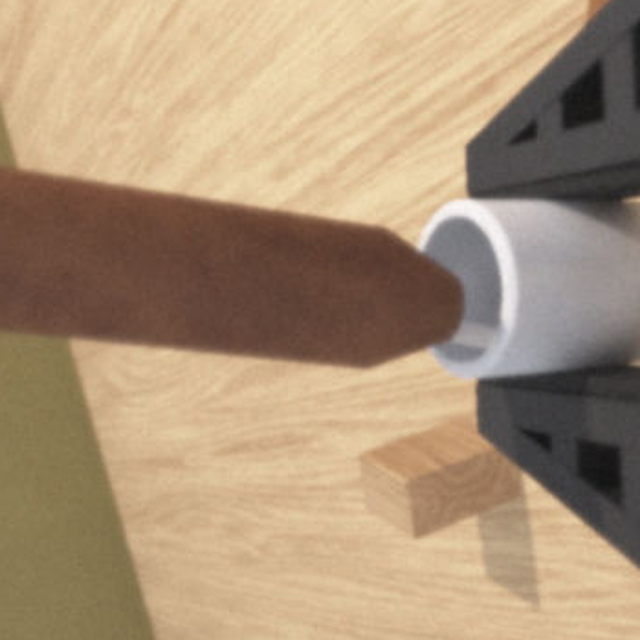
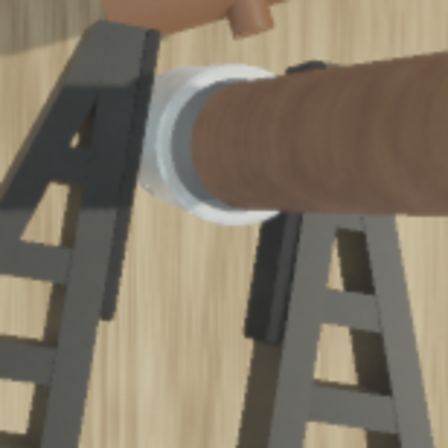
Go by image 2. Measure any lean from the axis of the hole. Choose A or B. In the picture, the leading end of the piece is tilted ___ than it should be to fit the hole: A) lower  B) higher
A
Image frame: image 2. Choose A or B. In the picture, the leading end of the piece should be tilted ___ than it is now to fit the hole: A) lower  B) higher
B
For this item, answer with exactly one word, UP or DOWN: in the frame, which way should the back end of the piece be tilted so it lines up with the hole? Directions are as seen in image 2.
DOWN
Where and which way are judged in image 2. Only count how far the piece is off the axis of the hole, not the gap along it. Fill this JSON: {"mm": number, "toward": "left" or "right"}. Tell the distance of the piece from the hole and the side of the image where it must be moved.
{"mm": 1.5, "toward": "right"}
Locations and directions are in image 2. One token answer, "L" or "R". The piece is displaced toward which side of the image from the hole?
L
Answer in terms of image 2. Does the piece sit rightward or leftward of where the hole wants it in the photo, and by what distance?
Leftward, 1.5 mm
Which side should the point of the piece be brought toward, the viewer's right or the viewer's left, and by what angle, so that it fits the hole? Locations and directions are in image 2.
The viewer's right, 10°
